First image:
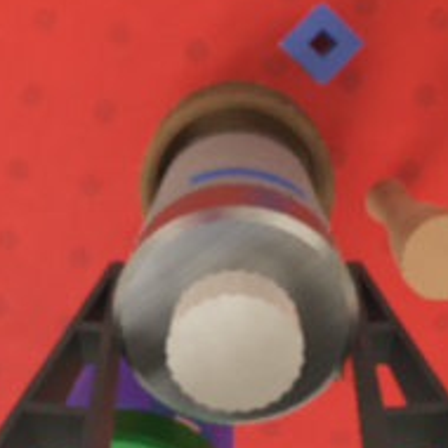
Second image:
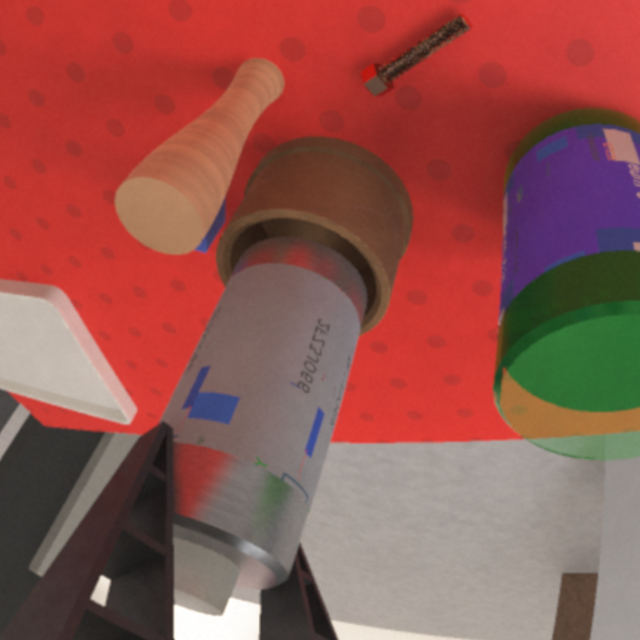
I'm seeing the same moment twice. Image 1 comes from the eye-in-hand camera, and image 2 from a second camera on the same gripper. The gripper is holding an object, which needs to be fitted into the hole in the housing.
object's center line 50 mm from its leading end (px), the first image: (236,246)
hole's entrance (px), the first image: (236,190)

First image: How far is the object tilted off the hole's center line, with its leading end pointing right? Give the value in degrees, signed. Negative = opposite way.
0
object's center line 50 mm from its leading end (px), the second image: (257,404)
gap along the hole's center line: 2.1 mm
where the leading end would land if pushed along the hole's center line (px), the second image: (303,281)
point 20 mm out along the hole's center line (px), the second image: (282,325)
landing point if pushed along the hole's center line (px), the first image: (236,195)
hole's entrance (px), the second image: (299,282)
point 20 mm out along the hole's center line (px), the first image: (236,204)
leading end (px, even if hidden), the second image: (301,285)
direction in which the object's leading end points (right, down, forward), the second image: [0.34, -0.68, 0.65]
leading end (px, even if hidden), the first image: (236,196)

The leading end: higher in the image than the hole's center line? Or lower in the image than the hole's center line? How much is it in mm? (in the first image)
lower, 1.5 mm

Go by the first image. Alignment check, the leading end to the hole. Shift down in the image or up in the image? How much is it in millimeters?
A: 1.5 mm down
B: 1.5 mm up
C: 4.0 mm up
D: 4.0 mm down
B

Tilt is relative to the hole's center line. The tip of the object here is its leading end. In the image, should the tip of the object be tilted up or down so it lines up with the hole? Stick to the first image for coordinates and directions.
down

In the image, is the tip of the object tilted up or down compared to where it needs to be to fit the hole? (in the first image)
up

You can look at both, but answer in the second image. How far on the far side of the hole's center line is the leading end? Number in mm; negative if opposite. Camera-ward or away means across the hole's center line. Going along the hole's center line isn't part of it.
-1.2
